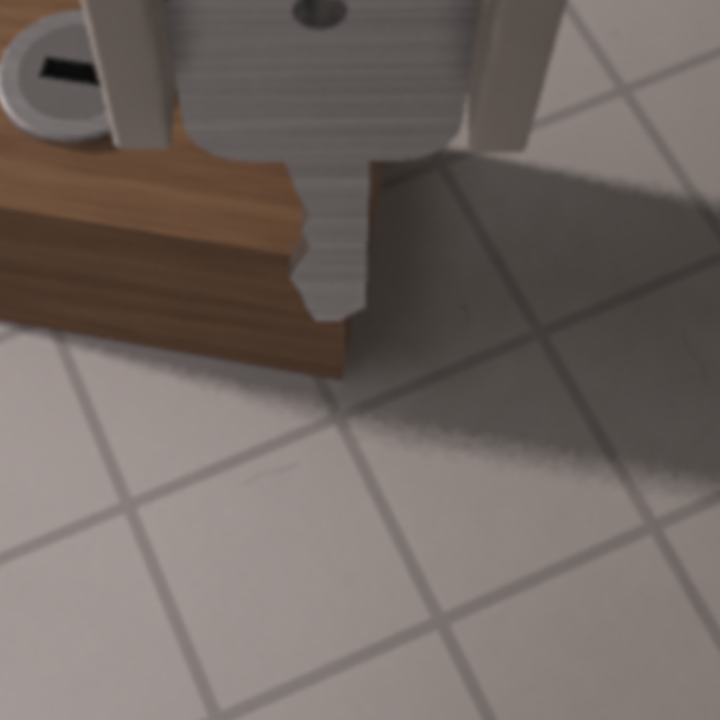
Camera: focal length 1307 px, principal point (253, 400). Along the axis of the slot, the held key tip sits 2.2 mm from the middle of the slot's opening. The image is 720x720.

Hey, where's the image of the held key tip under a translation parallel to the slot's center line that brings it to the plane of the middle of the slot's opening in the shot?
(326, 319)
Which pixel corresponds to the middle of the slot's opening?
(76, 71)
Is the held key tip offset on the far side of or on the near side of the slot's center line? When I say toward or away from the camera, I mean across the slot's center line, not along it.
Near side
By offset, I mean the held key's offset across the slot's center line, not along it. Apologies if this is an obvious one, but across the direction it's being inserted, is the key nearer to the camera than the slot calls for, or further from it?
nearer
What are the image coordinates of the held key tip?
(327, 309)
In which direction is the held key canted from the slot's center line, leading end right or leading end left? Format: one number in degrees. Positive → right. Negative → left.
1
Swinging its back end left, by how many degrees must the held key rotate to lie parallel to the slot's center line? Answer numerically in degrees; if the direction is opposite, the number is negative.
-1
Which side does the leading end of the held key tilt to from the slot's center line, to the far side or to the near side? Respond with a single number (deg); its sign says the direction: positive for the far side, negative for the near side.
-3
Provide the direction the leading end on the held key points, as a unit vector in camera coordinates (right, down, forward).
[0.06, 0.43, 0.90]
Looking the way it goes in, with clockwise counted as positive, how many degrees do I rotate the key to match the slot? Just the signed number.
+10
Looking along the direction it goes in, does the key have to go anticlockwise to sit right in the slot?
No
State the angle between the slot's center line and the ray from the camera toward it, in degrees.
39°
